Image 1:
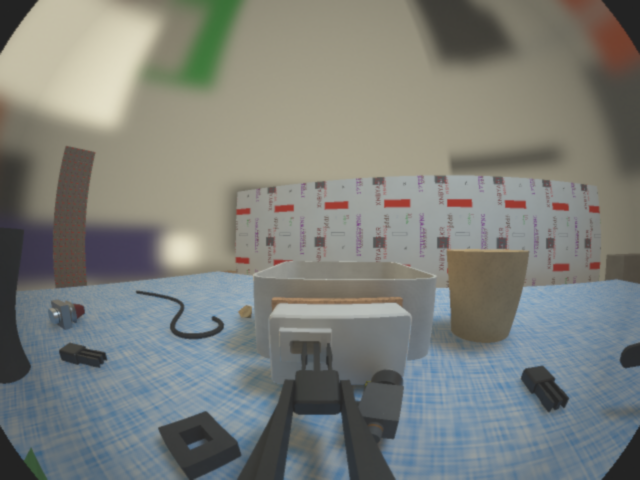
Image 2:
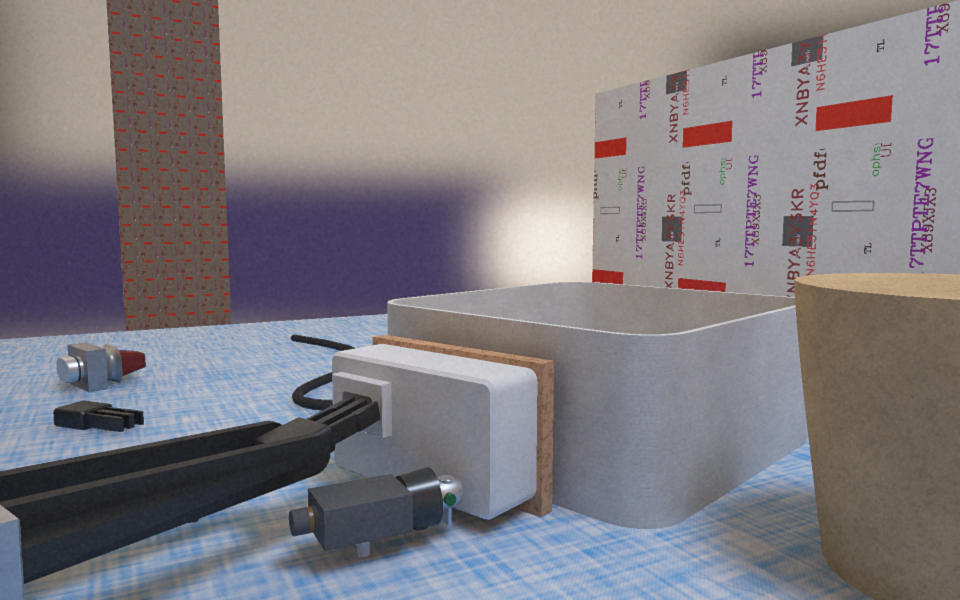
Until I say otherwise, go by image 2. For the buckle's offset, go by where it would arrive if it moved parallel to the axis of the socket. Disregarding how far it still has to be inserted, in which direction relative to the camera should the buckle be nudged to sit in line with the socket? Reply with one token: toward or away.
away
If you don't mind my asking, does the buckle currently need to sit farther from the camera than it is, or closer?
farther
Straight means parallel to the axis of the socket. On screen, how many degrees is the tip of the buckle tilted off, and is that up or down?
11°, up
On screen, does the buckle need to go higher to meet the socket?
Yes
